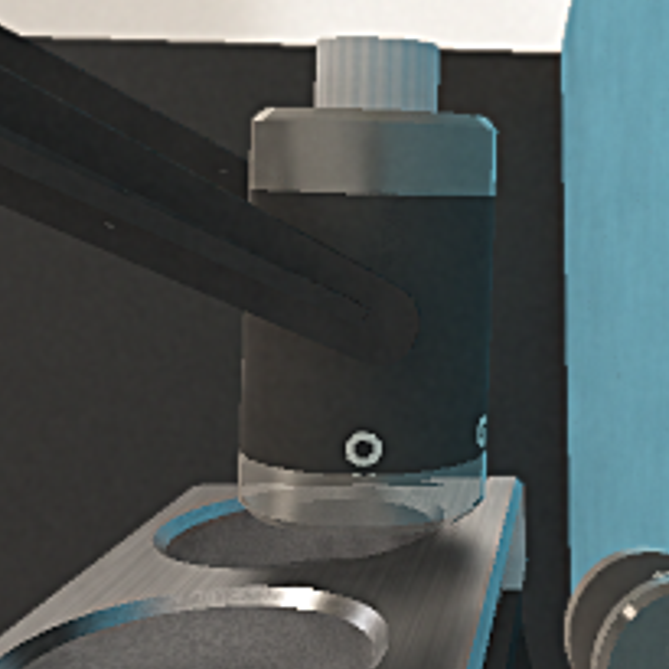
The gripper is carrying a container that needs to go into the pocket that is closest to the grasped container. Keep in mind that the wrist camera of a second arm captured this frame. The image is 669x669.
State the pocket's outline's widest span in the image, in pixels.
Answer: 269 px

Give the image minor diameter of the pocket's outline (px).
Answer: 72 px

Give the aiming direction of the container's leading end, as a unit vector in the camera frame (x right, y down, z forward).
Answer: [-0.03, 1.00, -0.02]

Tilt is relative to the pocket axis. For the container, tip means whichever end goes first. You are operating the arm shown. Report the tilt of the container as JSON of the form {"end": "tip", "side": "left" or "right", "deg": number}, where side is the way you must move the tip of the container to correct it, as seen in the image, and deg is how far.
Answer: {"end": "tip", "side": "right", "deg": 4.0}

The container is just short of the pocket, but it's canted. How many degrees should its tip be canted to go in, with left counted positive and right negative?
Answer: -4.0°

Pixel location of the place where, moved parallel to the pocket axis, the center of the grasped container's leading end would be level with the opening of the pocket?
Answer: (363, 533)

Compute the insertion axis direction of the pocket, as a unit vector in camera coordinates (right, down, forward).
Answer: [0.04, 1.00, -0.03]

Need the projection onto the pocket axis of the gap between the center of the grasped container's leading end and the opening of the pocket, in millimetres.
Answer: 4.9 mm

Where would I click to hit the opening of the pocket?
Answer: (301, 522)

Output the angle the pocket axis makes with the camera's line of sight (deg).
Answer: 74.9°

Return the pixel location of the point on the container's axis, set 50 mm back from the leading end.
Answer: (373, 203)

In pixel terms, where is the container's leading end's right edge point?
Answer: (471, 501)

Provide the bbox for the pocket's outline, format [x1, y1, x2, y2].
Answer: [165, 488, 433, 564]

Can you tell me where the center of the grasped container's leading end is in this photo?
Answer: (362, 503)

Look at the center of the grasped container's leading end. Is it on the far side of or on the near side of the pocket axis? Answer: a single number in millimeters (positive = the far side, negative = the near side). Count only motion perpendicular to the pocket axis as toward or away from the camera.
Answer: -9.8

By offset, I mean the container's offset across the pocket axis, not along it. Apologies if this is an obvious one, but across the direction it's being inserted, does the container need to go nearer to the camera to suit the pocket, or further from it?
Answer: further
